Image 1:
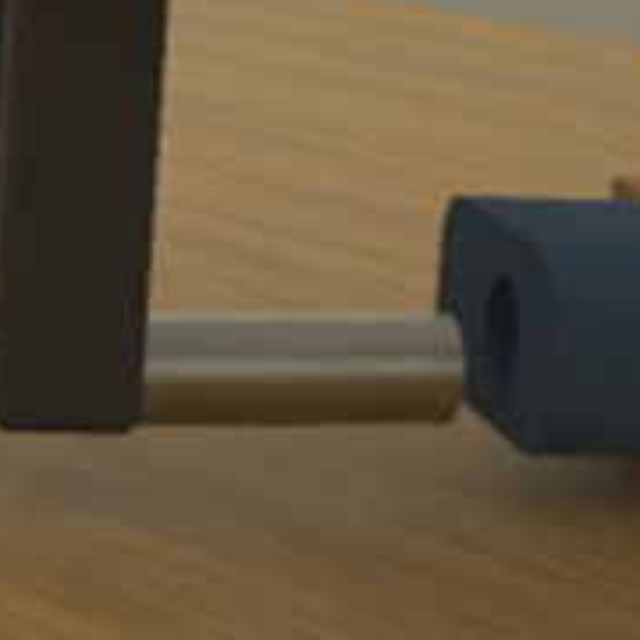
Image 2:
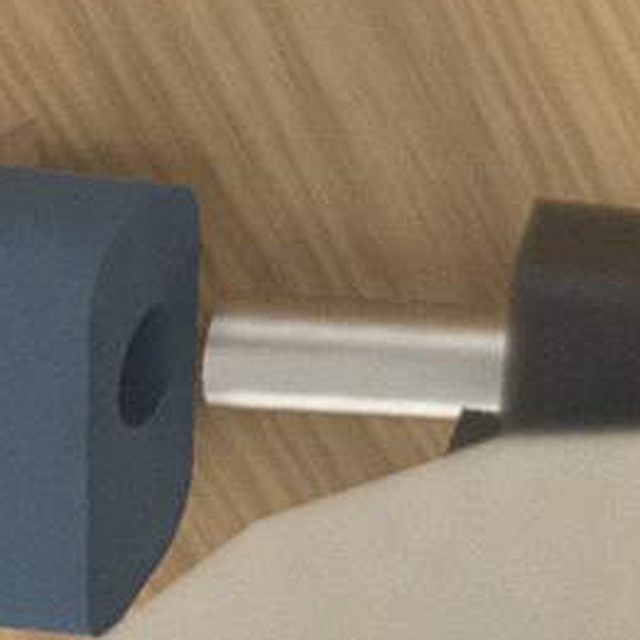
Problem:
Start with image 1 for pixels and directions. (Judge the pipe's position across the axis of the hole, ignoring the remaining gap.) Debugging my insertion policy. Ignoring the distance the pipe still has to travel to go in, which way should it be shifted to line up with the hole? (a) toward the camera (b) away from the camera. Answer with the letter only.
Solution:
a
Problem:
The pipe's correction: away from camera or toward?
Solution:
Toward the camera.
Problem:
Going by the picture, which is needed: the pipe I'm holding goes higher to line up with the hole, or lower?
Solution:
higher
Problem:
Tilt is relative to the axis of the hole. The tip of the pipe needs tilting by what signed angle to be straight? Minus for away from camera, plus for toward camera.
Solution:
+2.4°
